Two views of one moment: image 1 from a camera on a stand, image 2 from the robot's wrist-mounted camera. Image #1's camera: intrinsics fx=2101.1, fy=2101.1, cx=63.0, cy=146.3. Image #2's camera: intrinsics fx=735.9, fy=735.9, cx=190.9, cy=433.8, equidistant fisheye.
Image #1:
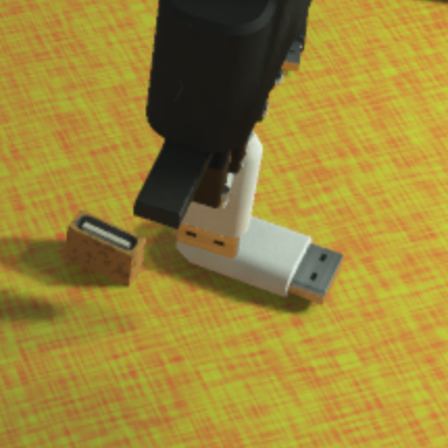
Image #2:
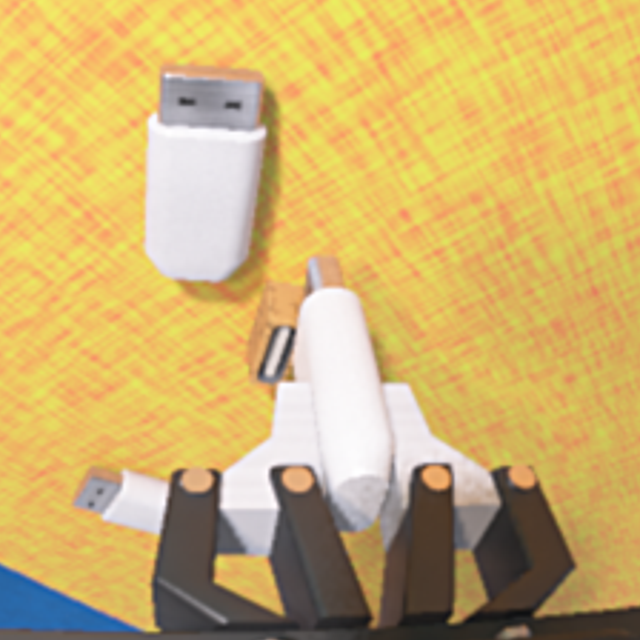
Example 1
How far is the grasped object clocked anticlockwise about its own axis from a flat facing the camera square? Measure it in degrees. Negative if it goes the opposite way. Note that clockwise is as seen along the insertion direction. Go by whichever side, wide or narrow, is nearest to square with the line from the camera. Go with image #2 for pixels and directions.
-16
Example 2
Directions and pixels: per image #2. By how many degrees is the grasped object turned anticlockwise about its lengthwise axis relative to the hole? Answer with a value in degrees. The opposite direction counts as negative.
9
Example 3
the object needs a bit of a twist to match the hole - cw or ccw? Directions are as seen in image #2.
cw
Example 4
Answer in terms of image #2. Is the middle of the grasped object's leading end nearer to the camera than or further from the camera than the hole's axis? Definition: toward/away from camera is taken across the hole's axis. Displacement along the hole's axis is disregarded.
nearer
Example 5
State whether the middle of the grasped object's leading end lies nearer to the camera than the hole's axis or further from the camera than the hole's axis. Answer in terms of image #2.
nearer
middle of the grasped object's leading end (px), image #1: (206, 243)
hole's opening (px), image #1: (106, 232)
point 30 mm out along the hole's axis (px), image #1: (113, 167)
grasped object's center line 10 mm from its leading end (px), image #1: (209, 221)
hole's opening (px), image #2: (277, 355)
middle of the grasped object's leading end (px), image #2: (318, 294)
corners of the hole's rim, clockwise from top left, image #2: (274, 324), (301, 328), (279, 384), (254, 381)
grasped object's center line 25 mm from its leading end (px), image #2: (335, 383)
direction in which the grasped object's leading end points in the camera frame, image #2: [-0.01, -0.79, 0.62]
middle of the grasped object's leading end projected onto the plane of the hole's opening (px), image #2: (311, 251)
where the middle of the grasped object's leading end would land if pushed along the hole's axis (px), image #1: (201, 274)
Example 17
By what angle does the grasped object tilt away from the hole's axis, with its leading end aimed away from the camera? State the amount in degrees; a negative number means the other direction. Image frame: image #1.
2
